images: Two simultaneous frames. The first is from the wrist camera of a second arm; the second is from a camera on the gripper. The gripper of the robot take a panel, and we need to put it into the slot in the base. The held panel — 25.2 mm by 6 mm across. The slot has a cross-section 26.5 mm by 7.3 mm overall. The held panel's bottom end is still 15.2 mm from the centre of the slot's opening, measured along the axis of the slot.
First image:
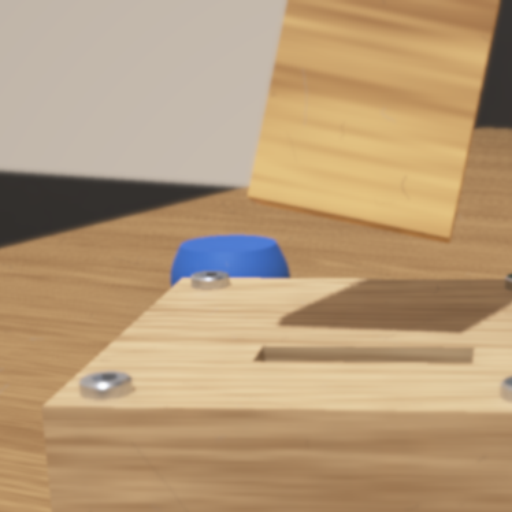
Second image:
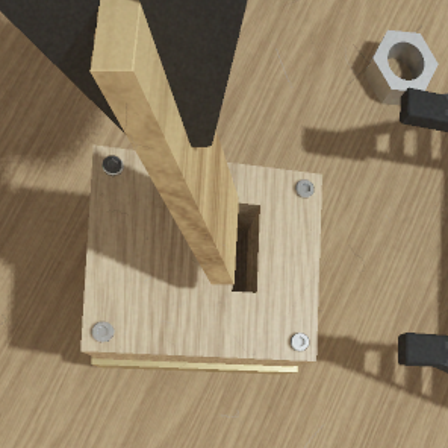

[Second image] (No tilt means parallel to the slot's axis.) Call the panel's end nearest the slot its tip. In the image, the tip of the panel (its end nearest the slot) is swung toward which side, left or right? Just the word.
right

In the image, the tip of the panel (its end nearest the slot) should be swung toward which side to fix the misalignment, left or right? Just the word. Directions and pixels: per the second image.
left

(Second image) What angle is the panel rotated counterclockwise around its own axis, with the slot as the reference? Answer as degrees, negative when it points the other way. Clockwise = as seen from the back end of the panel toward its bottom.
0.0

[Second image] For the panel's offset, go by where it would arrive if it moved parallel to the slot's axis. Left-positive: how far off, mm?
7.2 mm

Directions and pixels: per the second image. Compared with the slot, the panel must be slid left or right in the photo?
Right

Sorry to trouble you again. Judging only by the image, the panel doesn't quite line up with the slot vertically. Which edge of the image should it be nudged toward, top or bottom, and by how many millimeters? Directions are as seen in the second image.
Top, 2.1 mm

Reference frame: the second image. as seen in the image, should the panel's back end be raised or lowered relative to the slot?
it should be lowered.
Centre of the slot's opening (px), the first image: [365, 354]
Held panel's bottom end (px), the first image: [350, 221]
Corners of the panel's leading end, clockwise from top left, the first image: [246, 197], [449, 239], [450, 243], [254, 203]
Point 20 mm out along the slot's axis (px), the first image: [361, 191]
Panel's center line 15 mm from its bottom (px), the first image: [374, 102]
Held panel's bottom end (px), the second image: [225, 240]
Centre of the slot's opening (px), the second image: [246, 247]
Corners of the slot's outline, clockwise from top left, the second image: [235, 202], [260, 205], [256, 293], [231, 291]
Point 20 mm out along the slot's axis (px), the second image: [254, 230]
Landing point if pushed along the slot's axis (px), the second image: [221, 253]
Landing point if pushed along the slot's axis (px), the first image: [353, 339]
